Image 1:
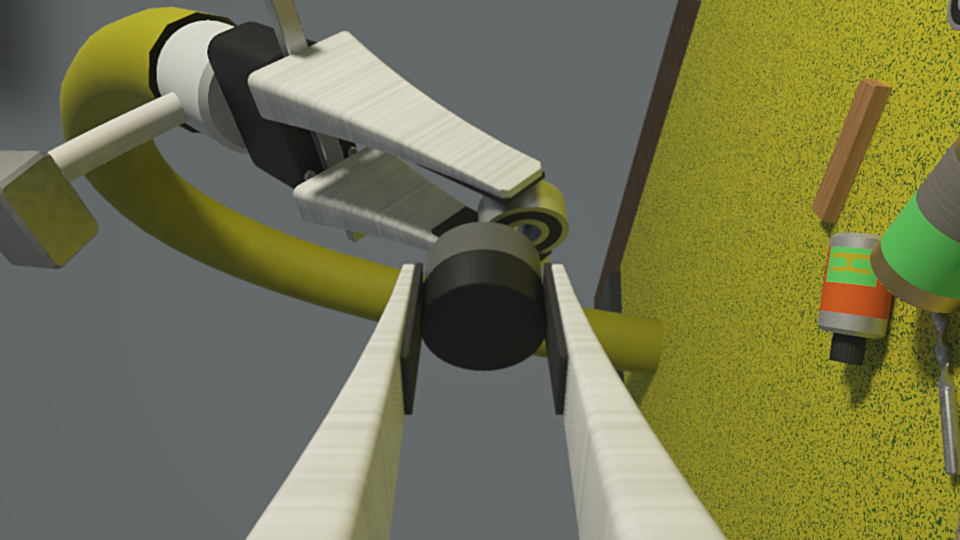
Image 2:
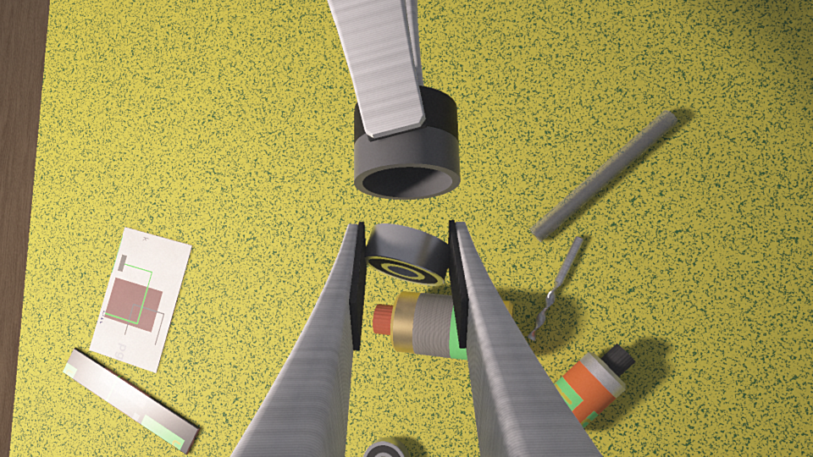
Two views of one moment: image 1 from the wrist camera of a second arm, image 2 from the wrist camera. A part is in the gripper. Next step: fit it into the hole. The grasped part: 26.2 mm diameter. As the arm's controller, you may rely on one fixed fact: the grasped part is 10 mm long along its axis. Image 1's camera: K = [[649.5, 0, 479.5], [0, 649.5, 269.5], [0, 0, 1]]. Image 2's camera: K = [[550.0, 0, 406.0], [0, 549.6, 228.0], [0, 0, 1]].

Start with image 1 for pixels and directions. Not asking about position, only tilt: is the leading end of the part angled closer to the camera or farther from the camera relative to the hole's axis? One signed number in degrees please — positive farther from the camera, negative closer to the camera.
17
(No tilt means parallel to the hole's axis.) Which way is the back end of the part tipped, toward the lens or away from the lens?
Toward the lens
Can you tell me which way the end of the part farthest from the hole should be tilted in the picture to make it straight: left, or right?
Right
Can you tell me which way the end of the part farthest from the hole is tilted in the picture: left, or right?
Left
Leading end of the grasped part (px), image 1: [524, 234]
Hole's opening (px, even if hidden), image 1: [483, 267]
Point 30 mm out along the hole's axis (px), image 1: [482, 205]
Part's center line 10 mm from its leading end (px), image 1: [520, 207]
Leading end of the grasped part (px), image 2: [412, 240]
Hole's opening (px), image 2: [407, 183]
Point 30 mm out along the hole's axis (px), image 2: [409, 282]
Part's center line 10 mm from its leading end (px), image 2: [403, 270]
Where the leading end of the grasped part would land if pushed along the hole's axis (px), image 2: [411, 196]
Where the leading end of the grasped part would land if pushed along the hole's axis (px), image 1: [527, 266]
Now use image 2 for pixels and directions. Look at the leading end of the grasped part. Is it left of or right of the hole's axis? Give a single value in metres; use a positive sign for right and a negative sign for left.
0.0011
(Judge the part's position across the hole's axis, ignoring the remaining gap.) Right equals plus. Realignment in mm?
-1.1 mm
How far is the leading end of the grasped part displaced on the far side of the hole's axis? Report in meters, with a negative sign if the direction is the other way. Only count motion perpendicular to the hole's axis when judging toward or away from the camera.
0.0122
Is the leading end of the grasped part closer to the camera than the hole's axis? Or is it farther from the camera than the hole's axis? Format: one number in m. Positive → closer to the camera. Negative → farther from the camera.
-0.0122
